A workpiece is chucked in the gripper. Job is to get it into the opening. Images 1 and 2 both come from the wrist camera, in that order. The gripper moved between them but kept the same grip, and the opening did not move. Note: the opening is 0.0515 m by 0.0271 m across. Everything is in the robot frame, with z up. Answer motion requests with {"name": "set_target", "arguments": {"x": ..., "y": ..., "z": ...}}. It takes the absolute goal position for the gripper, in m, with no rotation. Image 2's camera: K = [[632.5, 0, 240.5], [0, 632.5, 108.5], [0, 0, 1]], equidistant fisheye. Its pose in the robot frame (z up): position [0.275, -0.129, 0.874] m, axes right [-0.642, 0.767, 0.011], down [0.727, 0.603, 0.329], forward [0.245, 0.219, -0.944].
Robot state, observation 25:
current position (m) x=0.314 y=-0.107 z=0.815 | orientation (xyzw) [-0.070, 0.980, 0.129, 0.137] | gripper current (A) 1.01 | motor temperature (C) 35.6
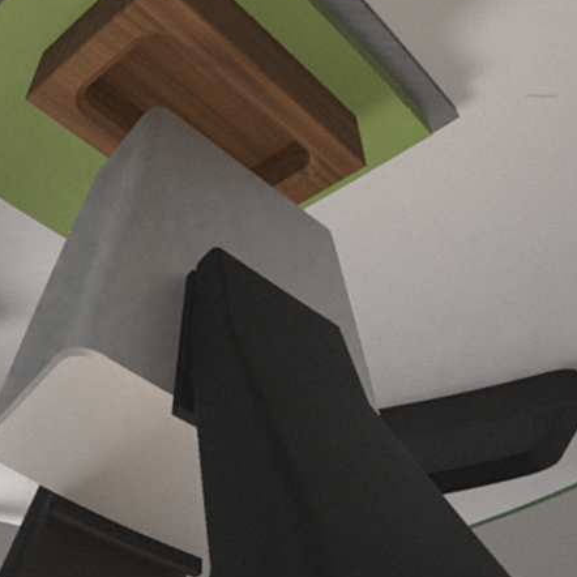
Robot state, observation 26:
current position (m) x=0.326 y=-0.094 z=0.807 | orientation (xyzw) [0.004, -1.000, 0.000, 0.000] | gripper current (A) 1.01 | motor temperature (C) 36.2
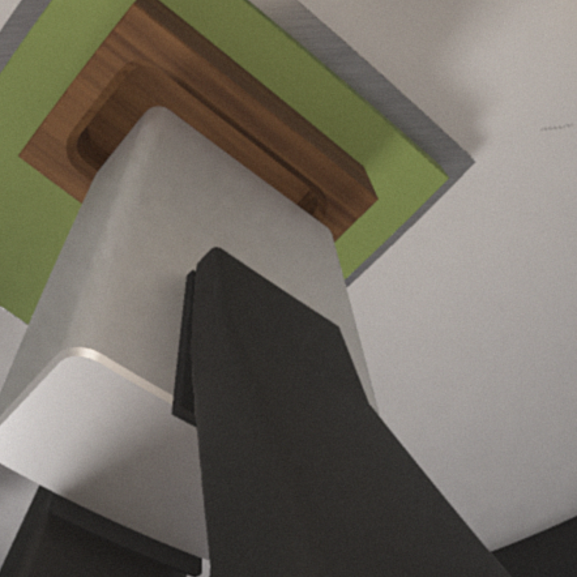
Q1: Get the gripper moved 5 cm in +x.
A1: {"name": "set_target", "arguments": {"x": 0.376, "y": -0.094, "z": 0.807}}
